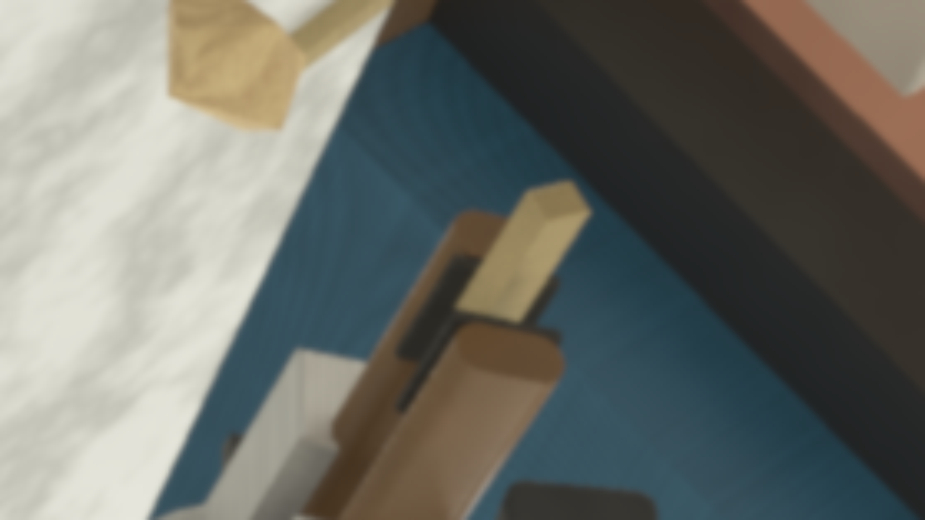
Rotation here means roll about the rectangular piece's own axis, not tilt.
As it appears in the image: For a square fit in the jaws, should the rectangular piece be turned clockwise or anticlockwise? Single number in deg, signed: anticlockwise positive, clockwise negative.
-29.3

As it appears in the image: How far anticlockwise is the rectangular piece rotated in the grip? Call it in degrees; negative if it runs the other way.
29.3

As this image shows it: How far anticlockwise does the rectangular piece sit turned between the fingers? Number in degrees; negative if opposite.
29.3

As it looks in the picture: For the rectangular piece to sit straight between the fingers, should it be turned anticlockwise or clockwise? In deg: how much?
29.3° clockwise
